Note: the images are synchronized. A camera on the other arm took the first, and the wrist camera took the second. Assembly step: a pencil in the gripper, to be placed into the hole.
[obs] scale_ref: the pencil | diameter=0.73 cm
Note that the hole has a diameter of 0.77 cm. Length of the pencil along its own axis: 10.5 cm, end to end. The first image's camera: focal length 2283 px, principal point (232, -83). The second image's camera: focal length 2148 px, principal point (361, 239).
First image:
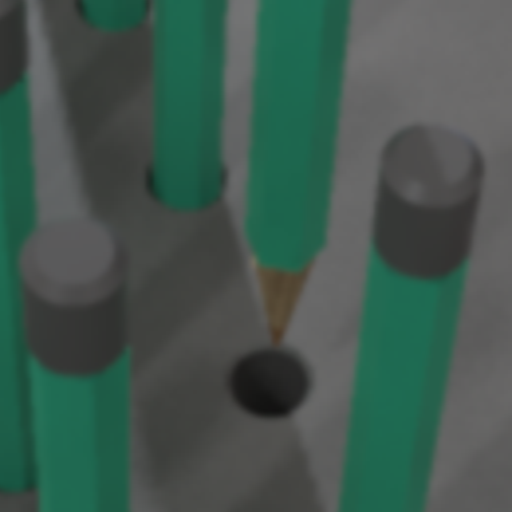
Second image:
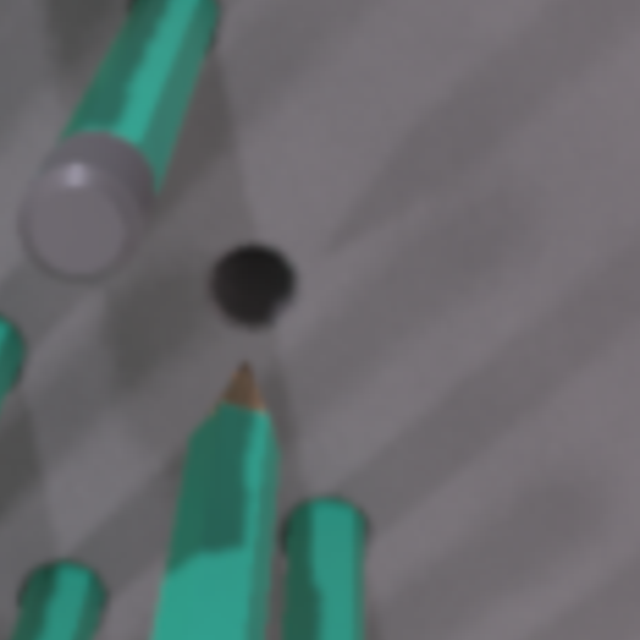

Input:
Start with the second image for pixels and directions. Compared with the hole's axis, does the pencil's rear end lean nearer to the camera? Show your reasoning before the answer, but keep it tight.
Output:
If it were straight, the pencil would be seen about 20° from end-on
It's seen about 21° from end-on
Its rear end leans 21 - 20 = 1° further from the camera, so its leading end points nearer to the camera
Answer: no
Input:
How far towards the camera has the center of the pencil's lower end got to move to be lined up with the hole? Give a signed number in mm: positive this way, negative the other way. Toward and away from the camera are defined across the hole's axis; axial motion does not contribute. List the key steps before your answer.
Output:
The second image: leading end at (245, 365), hole at (252, 286)
The first image: leading end at (276, 342), hole at (269, 379)
Let g be the gap along the axis, d the offset away from the second image's camera, and s the offset to the right in the second image
s ≈ 0.4 mm
In the second image it looks 6.8 mm out along the axis: 0.31 g + 0.95 d = 6.8
In the first image it looks 3.4 mm out along the axis: 0.53 g - 0.85 d = 3.4
Solving: g = 11.7 mm, d = 3.3 mm
Answer: +3.3
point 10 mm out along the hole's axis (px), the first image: (273, 322)
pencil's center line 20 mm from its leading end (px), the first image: (286, 220)
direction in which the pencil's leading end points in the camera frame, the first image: [-0.03, 0.67, 0.74]
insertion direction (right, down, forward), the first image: [-0.03, 0.69, 0.73]
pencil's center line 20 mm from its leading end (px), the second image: (233, 459)
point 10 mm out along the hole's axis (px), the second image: (247, 321)
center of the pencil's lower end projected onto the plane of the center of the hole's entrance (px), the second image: (251, 322)
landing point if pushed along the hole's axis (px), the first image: (271, 410)
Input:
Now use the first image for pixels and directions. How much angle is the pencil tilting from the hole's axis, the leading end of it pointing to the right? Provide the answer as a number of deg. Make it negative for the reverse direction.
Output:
0
